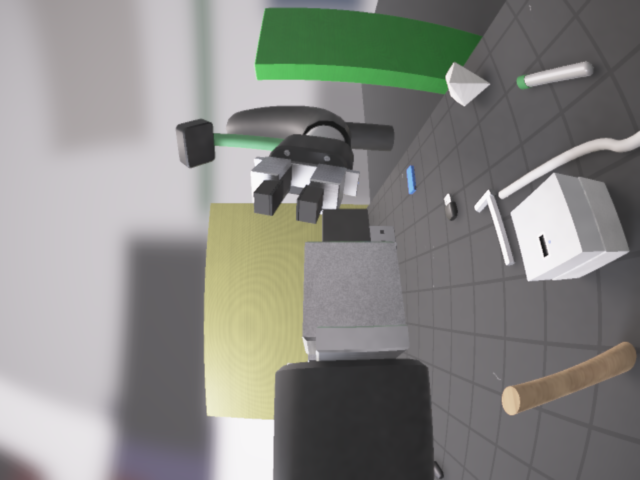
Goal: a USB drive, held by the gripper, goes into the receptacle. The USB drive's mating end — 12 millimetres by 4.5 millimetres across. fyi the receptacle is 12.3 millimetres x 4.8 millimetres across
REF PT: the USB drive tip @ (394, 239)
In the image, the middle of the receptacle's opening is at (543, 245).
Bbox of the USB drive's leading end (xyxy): [391, 225, 397, 254]
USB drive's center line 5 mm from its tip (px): (383, 239)
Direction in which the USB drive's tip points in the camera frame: [1.00, 0.00, 0.00]
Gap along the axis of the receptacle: 83.2 mm
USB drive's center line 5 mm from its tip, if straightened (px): (383, 239)
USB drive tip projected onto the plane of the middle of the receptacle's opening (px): (534, 241)
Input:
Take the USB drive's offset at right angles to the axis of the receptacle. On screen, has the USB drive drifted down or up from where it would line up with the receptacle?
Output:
Up
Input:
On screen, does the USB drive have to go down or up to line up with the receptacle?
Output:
Down
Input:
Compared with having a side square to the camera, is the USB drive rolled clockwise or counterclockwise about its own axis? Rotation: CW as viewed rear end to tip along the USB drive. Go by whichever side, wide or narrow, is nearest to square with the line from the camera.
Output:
Counterclockwise
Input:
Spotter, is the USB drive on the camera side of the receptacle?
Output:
No
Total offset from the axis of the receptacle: 8.1 mm
